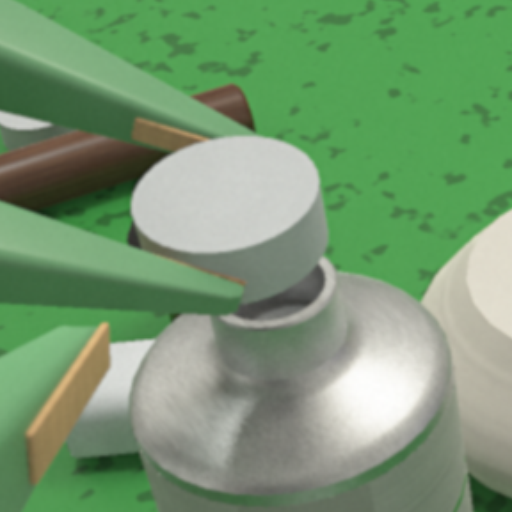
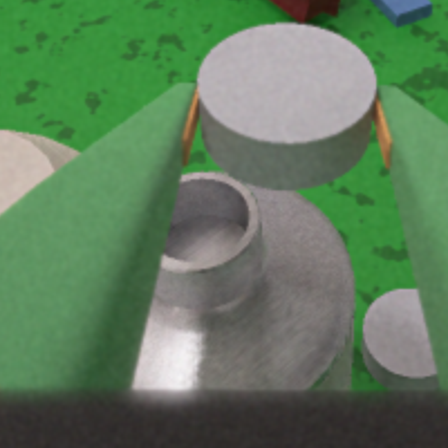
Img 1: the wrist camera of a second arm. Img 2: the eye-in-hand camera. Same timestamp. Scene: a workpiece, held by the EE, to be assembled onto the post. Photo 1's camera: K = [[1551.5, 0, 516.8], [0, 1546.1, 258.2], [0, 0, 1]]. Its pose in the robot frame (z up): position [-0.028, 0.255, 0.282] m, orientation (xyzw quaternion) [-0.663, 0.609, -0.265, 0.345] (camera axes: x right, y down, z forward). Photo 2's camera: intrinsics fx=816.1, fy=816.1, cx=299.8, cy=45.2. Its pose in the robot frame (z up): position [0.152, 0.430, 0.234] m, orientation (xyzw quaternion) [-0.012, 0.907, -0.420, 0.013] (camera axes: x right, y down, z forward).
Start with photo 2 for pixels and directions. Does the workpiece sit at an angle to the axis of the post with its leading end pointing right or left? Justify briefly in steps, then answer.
Leading end at (286, 126)
10 mm back along its center line: (287, 83)
If it were straight, that would be at (284, 83)
The difference has a component of 2.6 px right
At about 6.11 px/mm, that's 2.6 / 6.11 = 0.4 mm
Its top leans asin(0.4 / 10) = 2° that way, so its leading end points left
=> left

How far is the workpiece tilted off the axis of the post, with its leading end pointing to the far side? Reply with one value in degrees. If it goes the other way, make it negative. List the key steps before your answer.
If it were straight, the workpiece would be seen about 44° from end-on
It's seen about 45° from end-on
Its top leans 45 - 44 = 1° to the far side, so its leading end points to the near side
=> -1
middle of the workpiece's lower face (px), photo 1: (237, 245)
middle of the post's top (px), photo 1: (271, 285)
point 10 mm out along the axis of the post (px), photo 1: (261, 241)
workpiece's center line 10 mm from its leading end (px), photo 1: (226, 197)
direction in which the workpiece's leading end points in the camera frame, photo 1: [0.06, 0.75, 0.65]
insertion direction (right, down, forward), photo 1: [0.07, 0.78, 0.62]
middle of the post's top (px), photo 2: (198, 218)
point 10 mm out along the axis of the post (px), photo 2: (192, 183)
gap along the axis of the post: 22.3 mm
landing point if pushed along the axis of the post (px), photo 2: (289, 209)
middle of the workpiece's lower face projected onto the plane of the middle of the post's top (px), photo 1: (261, 349)
